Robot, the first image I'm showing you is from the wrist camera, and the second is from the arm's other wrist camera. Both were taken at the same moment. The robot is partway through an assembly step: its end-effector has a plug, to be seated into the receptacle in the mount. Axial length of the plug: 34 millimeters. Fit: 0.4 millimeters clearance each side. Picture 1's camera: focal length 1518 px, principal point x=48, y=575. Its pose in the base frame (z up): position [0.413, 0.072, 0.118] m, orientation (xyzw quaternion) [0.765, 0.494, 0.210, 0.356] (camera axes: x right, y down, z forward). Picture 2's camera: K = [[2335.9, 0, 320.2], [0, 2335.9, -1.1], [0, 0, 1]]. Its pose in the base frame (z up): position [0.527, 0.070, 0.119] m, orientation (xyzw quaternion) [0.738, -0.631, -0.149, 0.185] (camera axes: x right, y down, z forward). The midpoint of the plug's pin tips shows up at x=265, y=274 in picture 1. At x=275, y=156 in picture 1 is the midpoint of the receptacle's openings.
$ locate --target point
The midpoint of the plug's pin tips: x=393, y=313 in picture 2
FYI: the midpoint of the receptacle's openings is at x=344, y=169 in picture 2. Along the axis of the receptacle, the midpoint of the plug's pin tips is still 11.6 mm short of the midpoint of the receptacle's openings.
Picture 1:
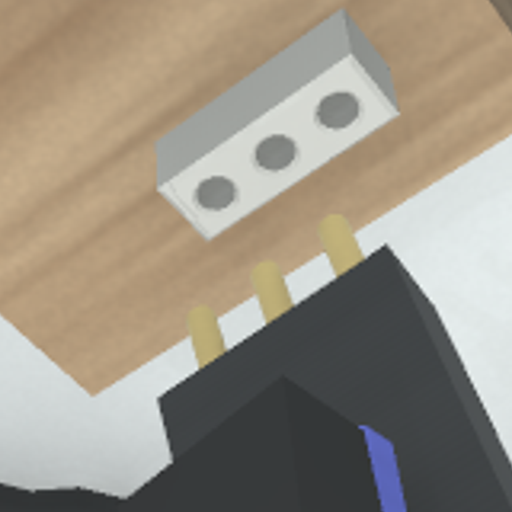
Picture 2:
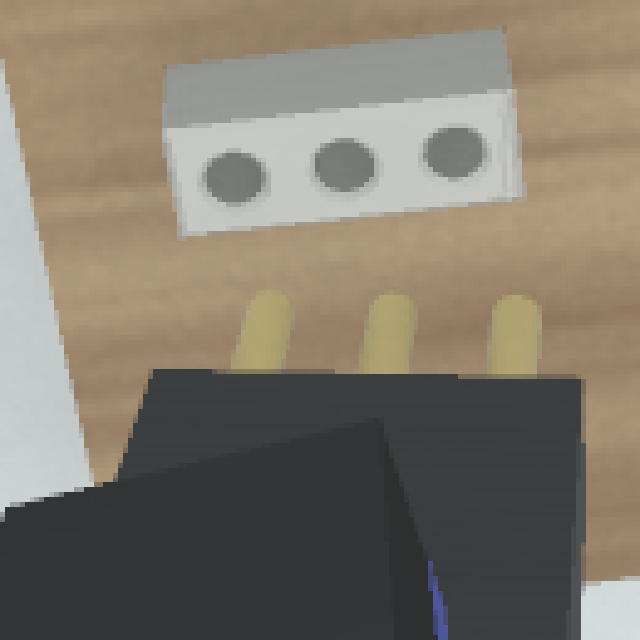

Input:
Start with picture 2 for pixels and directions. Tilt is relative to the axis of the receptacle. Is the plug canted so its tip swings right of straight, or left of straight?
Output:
Right
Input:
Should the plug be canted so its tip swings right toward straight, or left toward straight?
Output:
Left
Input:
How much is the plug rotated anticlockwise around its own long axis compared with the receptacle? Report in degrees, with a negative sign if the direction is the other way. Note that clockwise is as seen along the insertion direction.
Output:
-3
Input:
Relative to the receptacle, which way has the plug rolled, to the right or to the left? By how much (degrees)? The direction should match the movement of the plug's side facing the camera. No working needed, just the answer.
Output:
Right, 3 degrees
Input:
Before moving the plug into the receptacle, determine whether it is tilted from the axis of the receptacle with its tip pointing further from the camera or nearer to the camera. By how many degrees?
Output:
Further, 2 degrees
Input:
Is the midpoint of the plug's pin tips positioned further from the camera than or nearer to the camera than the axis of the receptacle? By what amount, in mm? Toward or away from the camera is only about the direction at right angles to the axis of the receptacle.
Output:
Nearer, 0.1 mm
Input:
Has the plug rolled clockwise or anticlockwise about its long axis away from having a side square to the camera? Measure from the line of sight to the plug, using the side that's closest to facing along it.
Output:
Anticlockwise
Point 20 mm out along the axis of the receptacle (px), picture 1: x=299, y=346
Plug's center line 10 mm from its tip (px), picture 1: x=300, y=369
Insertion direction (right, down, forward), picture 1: [0.03, -0.75, 0.66]
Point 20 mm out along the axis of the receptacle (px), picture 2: x=357, y=446
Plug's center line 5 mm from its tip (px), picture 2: x=379, y=385
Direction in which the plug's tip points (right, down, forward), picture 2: [0.13, -0.44, 0.89]
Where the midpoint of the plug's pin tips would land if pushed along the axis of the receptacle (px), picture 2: x=382, y=166
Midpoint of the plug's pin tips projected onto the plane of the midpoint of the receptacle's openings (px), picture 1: x=254, y=169
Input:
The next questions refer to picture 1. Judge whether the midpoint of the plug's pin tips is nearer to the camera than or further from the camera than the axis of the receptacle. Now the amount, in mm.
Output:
Further, 0.8 mm
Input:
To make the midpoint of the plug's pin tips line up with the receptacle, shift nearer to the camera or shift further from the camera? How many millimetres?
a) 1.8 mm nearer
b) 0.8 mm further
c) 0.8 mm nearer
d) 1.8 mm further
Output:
c
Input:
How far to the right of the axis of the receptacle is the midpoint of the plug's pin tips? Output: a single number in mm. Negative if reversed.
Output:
-1.5
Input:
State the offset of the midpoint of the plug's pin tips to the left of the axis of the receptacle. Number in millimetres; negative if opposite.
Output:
1.5
